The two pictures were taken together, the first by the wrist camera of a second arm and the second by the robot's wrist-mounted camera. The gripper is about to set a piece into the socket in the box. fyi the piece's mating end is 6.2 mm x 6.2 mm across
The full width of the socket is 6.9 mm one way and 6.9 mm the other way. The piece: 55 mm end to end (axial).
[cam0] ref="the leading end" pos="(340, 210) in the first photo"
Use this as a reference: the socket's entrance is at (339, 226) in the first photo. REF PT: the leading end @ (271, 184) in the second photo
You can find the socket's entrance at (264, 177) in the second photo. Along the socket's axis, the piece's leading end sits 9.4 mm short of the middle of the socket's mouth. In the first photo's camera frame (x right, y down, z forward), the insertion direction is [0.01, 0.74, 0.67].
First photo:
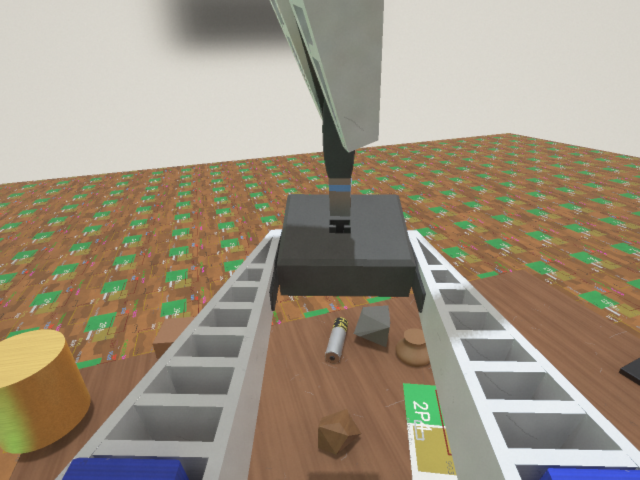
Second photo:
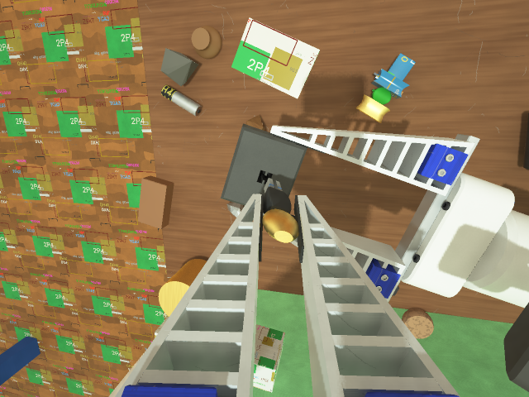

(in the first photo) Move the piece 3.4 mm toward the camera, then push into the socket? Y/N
No. That move goes the wrong way. Swing the piece's tail end 2.0 degrees right, pivoting on its leading end. Turn it 4.2 degrees counterclockwise, as seen from its tail end. Shift the piece 3.4 mm away from the camera. Then push it straight in.
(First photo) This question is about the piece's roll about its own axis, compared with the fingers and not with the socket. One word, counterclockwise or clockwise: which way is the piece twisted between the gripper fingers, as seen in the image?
clockwise
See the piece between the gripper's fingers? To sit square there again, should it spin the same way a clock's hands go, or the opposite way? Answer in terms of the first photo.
It should spin the opposite way to a clock's hands, by 21.8°.
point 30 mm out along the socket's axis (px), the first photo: (342, 144)
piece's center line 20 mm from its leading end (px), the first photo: (340, 152)
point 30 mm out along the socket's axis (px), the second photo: (267, 195)
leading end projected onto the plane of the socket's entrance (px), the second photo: (270, 179)
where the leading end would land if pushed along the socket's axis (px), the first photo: (339, 232)
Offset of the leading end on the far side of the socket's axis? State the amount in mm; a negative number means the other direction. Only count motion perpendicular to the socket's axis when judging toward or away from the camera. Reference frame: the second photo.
+1.8
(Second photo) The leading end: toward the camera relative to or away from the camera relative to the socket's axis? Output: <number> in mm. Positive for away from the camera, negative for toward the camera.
+1.8
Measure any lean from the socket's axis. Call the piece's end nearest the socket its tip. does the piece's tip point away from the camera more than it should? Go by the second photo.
no
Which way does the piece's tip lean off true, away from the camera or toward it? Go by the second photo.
Toward
